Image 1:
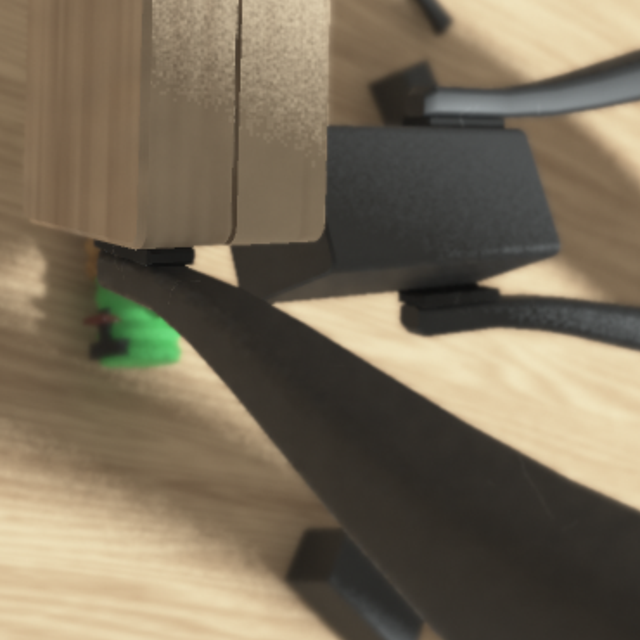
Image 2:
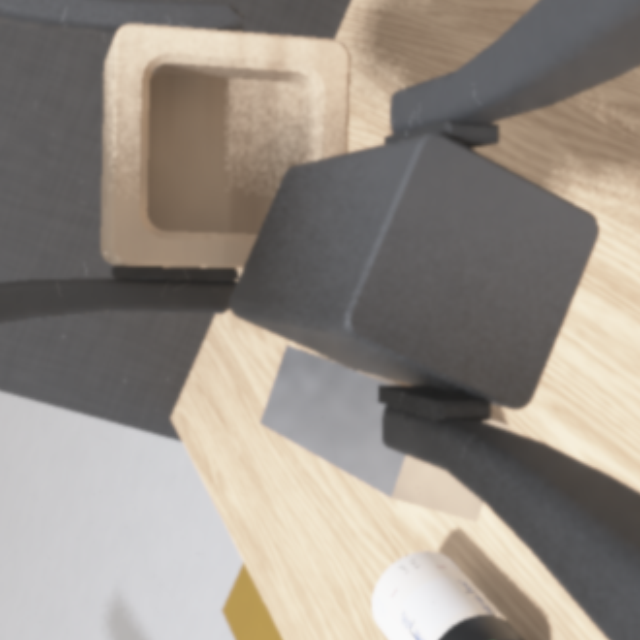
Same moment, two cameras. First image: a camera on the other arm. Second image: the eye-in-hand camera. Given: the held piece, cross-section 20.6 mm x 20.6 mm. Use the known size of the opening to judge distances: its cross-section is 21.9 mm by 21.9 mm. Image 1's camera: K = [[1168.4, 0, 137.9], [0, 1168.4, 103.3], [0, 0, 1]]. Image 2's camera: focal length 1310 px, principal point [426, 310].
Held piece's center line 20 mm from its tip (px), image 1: [374, 213]
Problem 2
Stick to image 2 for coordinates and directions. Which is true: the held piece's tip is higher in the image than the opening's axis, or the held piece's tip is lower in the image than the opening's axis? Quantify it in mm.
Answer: 15.6 mm lower
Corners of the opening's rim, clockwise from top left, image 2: [150, 59], [317, 71], [313, 236], [147, 230]
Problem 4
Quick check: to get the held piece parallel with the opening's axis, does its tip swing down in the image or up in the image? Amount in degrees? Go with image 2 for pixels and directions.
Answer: 0.3 deg down
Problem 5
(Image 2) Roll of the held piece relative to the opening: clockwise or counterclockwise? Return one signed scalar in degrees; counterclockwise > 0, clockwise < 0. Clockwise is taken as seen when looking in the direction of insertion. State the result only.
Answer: -22.7
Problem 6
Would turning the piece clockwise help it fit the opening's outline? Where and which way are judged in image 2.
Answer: No.
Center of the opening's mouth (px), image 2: [233, 149]
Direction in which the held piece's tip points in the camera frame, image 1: [-0.83, -0.02, -0.56]
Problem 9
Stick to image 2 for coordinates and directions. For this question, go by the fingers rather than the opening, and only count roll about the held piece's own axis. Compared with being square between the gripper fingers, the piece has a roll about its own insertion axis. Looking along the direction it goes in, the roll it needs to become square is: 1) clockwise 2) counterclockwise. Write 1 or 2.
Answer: 2
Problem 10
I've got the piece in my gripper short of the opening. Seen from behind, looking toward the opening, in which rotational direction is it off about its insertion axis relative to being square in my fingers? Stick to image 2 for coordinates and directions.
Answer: Clockwise
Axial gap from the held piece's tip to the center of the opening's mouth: 10.8 mm
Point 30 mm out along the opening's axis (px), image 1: [433, 108]
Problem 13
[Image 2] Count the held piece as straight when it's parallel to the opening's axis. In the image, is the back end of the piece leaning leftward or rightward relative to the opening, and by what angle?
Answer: Rightward, 4.6°
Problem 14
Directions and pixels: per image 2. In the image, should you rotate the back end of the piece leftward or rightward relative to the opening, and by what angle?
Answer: Leftward, 4.6°
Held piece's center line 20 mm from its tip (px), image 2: [383, 270]
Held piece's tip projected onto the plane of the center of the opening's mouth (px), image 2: [311, 269]
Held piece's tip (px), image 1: [269, 217]
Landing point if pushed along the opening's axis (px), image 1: [201, 219]
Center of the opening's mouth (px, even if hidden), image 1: [251, 104]
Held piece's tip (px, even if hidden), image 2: [329, 269]
